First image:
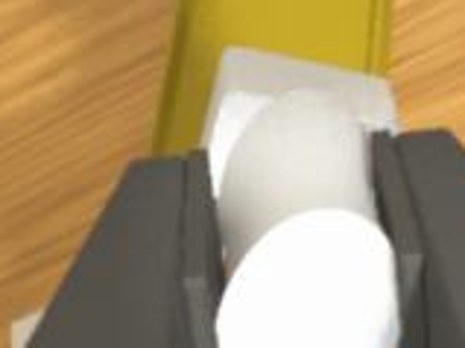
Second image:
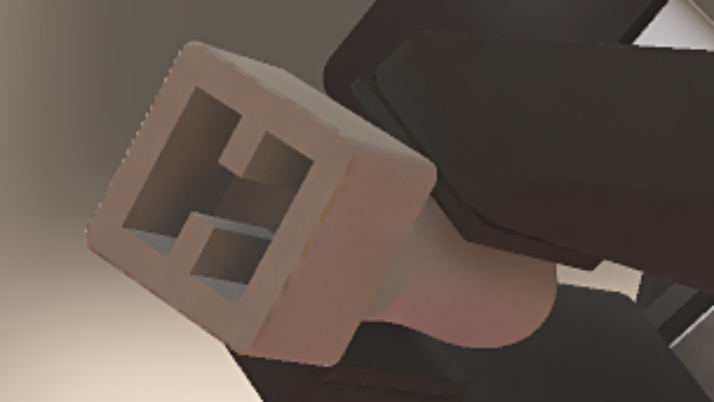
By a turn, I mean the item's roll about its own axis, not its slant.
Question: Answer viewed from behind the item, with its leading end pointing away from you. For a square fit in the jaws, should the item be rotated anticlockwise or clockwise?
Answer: Anticlockwise
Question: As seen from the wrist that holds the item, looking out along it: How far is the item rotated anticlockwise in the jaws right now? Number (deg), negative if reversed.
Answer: -19.3
